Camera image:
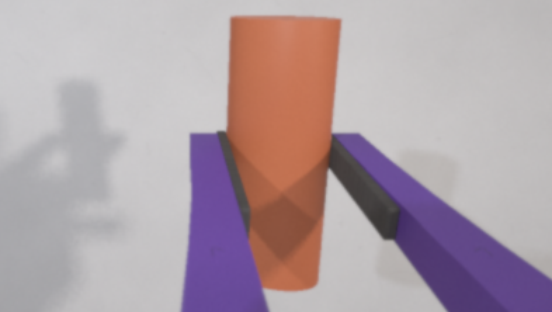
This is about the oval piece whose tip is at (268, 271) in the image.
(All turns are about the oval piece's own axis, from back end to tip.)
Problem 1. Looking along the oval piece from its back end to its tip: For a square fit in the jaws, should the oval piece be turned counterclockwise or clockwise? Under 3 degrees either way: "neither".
counterclockwise
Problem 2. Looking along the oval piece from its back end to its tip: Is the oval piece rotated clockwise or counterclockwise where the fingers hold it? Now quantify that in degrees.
clockwise, 18 degrees
